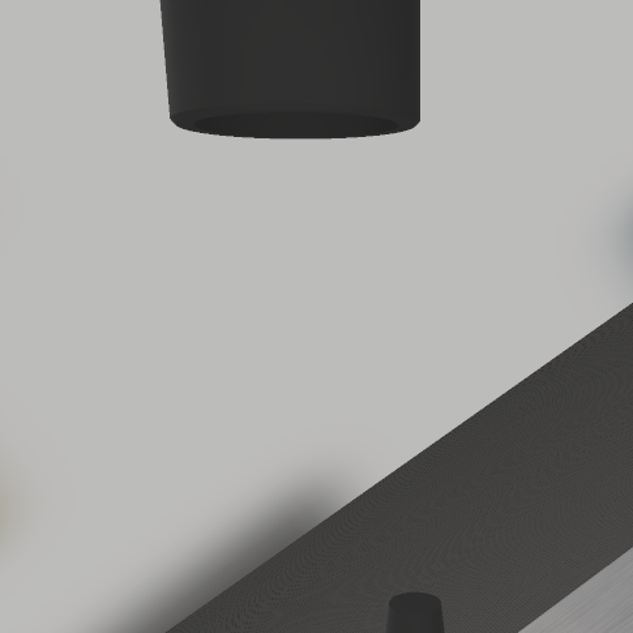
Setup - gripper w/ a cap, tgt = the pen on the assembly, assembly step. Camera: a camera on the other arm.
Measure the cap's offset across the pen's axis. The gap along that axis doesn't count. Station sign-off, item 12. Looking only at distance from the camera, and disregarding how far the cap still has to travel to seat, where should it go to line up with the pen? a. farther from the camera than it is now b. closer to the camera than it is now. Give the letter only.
b

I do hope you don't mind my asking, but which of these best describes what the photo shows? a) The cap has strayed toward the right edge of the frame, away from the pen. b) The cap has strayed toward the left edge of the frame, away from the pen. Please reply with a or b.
b

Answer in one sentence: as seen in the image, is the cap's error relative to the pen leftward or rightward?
Its error is leftward.
